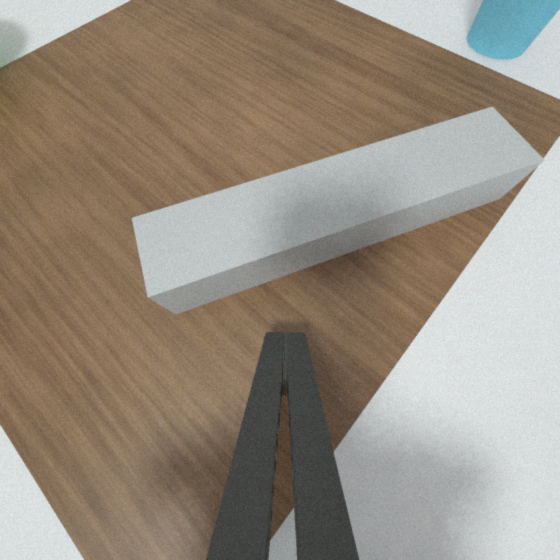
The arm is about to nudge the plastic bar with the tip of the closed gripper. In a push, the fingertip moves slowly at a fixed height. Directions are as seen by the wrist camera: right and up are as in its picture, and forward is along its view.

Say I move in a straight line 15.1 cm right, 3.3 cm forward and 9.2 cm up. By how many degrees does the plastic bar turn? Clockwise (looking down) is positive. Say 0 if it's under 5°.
0
